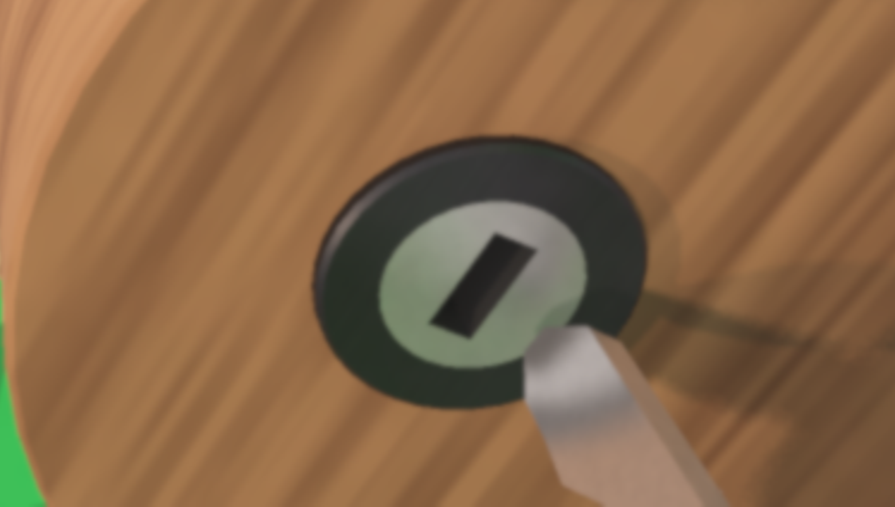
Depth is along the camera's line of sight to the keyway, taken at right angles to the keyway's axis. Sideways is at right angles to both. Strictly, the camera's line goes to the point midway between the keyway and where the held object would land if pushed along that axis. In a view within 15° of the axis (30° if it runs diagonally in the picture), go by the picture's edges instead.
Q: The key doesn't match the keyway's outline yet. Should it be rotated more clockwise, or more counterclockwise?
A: It should be rotated more counterclockwise.
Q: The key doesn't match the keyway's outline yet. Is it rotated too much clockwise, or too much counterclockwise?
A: It's rotated too much clockwise.
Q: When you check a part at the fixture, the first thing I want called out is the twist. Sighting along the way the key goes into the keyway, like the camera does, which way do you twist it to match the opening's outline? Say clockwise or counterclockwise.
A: counterclockwise
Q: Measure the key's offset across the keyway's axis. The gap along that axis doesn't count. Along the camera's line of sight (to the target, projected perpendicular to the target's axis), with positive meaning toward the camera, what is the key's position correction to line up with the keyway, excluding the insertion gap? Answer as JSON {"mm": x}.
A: {"mm": 3.9}
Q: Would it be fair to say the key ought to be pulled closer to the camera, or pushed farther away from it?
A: pulled
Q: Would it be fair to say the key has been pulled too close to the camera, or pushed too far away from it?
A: pushed
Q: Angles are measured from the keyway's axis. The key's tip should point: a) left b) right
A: b
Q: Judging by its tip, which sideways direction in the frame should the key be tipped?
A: Right
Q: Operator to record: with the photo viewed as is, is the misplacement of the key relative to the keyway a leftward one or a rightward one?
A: Rightward
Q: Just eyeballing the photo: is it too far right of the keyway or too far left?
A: It's too far right.
